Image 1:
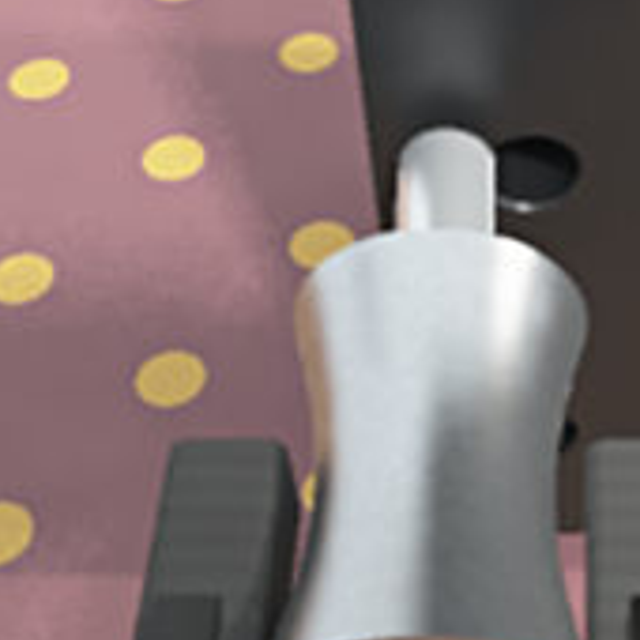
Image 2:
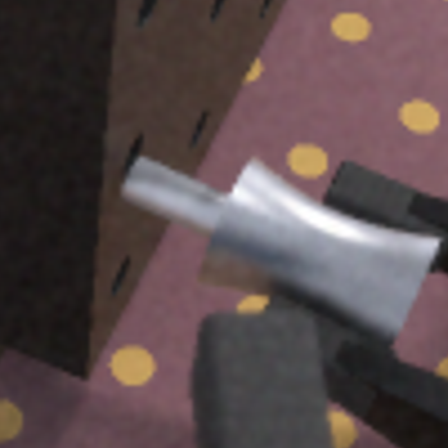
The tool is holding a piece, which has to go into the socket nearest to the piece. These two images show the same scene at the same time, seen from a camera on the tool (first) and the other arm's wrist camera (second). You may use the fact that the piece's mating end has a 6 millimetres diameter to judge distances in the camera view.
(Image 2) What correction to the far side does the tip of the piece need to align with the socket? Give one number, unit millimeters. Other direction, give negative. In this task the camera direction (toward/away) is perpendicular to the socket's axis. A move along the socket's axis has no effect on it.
5.8

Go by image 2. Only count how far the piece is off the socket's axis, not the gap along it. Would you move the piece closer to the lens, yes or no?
No

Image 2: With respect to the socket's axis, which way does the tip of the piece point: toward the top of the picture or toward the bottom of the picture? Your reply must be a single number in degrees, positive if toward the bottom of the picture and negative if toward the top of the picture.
-2.5

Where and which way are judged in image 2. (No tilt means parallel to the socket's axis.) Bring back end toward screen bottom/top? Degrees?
Toward screen top, 2.5°

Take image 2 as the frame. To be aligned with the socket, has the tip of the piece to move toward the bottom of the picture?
no

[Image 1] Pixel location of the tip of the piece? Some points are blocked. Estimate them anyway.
x=447, y=161

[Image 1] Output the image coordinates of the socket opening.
x=531, y=173

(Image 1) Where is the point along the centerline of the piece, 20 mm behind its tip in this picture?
x=437, y=417

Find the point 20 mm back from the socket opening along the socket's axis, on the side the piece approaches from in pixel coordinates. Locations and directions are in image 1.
x=542, y=413

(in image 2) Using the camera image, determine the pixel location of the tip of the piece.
x=131, y=177

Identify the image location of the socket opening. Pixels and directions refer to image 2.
x=133, y=156

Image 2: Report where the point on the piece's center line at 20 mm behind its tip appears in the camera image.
x=275, y=242

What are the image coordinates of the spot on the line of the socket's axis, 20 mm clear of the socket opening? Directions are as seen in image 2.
x=276, y=212

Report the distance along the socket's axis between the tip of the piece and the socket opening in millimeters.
1.9 mm

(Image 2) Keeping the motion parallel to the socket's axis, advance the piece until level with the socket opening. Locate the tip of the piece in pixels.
x=117, y=172

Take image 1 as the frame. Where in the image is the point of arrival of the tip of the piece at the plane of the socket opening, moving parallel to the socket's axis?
x=447, y=141

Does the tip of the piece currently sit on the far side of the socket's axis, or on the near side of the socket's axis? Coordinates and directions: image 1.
near side

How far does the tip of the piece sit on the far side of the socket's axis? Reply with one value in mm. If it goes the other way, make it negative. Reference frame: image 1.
-3.1

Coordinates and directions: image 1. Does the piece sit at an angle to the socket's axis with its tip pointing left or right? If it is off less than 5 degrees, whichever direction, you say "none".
none
